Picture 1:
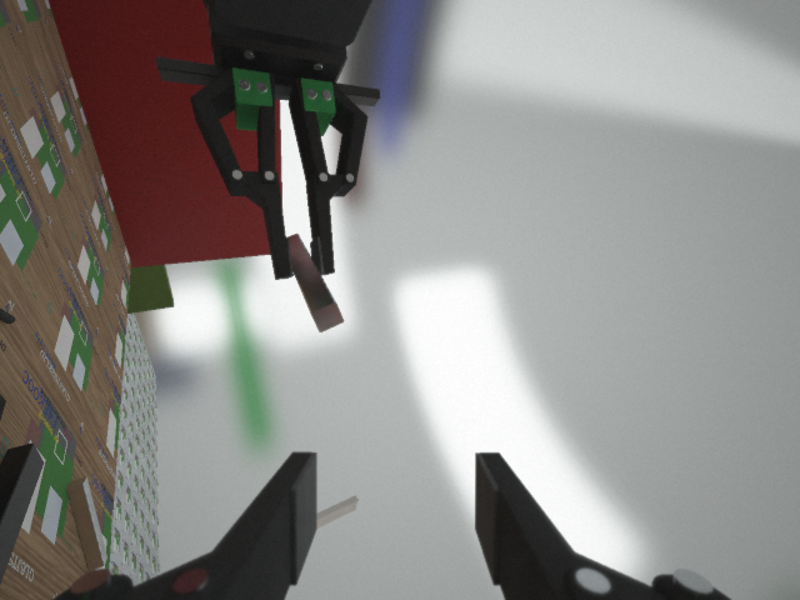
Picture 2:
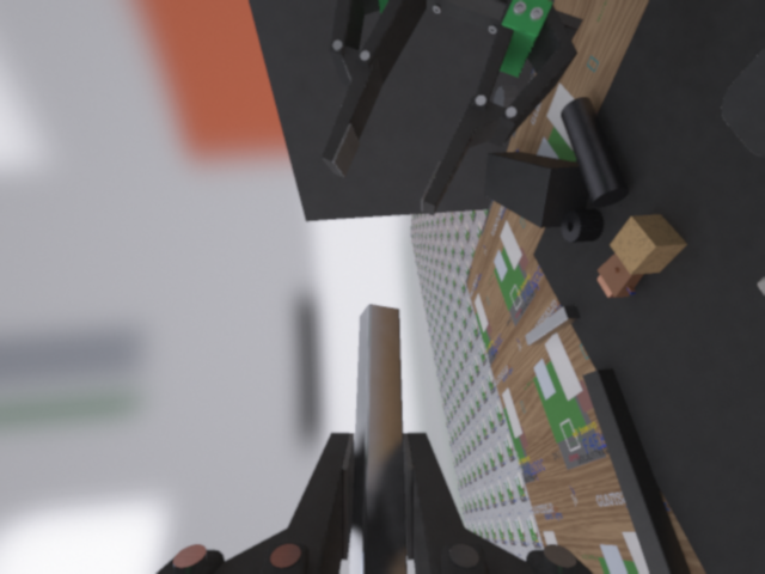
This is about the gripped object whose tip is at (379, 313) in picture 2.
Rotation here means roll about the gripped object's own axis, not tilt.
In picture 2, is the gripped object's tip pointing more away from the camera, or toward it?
away
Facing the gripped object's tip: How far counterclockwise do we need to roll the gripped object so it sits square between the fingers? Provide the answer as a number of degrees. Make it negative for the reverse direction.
-21
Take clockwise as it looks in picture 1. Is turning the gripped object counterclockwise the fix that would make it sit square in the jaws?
no
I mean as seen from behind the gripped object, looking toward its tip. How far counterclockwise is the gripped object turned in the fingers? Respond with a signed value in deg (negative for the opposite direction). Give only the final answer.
-21
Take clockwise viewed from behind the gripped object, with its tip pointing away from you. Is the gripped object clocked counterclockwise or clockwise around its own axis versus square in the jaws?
clockwise
